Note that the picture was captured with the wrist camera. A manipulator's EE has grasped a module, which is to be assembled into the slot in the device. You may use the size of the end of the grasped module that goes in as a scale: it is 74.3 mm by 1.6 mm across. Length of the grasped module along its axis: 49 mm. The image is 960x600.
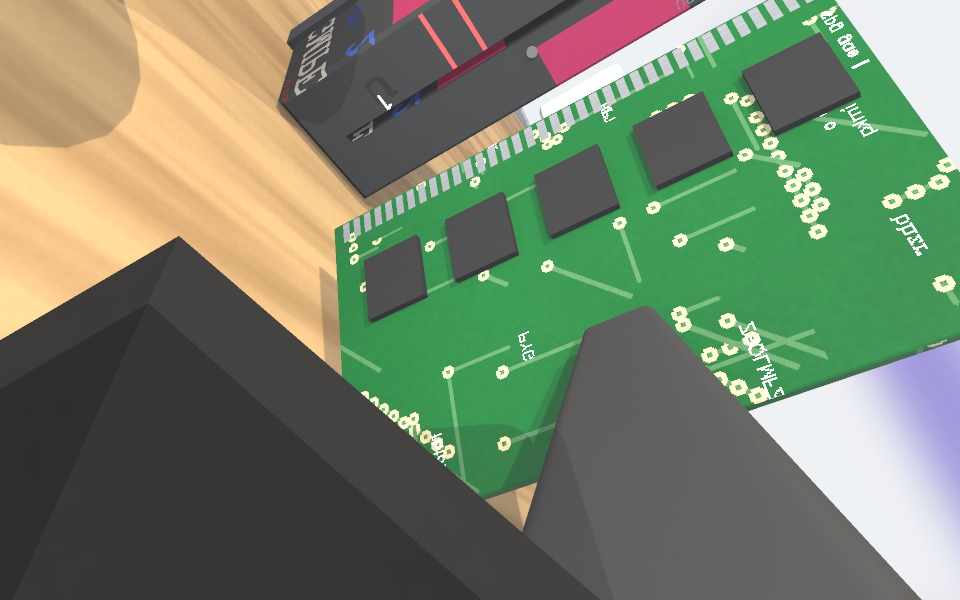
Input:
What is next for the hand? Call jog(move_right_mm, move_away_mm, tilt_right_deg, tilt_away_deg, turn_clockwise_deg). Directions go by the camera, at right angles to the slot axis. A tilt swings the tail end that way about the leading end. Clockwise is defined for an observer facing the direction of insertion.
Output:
jog(0.0, -0.1, 0, -15, 0)
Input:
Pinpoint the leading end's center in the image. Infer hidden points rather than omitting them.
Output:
(547,120)
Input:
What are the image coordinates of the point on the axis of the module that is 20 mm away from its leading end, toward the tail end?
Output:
(579,229)
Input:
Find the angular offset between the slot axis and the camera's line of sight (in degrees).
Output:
23
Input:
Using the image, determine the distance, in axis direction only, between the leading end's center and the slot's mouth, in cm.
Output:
3.1
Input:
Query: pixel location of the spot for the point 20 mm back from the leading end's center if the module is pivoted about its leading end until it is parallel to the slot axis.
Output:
(570,200)
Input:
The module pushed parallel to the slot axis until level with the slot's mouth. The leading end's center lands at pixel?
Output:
(521,33)
